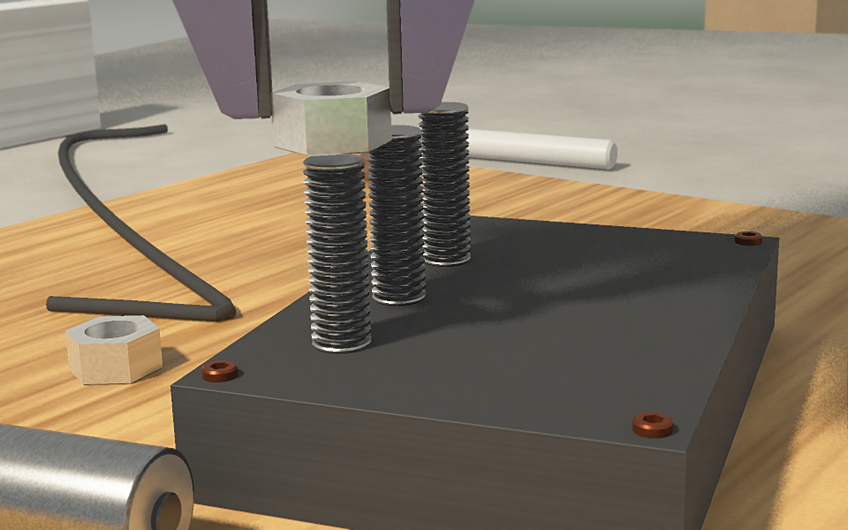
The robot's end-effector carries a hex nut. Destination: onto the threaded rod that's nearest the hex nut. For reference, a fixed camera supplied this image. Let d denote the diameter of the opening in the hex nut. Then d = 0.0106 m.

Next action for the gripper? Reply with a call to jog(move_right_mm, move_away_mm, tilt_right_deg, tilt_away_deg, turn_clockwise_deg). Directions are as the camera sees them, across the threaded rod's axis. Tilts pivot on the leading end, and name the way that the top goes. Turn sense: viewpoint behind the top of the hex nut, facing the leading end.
jog(0.0, 0.0, 0, 0, 0)
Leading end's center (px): (332, 144)
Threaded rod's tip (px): (333, 159)
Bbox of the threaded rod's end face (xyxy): [302, 152, 364, 165]
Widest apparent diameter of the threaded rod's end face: 61 px
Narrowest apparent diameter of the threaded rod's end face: 13 px
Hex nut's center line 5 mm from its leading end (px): (331, 112)
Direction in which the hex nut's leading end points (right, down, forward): [0.02, 0.96, 0.29]
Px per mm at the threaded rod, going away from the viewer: 1.3
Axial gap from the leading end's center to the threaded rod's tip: 2.3 mm
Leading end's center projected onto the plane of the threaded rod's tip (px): (333, 159)
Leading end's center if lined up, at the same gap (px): (333, 144)
